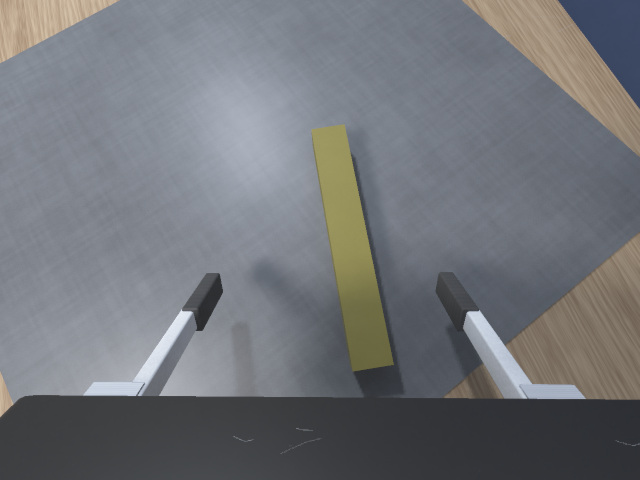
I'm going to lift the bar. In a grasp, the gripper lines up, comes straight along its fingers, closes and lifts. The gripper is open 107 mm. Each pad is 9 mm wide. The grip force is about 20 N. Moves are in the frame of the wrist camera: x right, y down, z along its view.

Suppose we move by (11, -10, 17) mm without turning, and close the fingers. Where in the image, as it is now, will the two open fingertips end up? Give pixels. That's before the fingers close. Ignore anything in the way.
(251, 260) and (444, 259)

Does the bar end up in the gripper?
Yes
